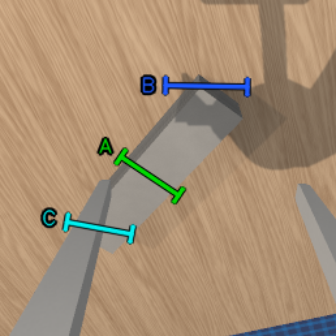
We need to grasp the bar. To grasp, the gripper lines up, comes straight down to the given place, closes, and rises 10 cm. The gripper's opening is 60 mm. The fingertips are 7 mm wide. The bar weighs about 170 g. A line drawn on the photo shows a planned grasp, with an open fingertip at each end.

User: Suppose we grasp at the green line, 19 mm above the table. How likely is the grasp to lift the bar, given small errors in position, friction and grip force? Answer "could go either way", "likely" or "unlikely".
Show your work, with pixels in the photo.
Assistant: Open fingertips: (120, 156) and (178, 195)
Way in: clear.
The fingers overlap it by 7 mm from their tips.
Width at the pads: 40 mm
Once gripped, the pads press on it head-on.
Weight: about 170 g
Center of mass: (152, 170), 2 mm horizontally from the middle of where it's gripped
The pads can hold that.
Answer: likely
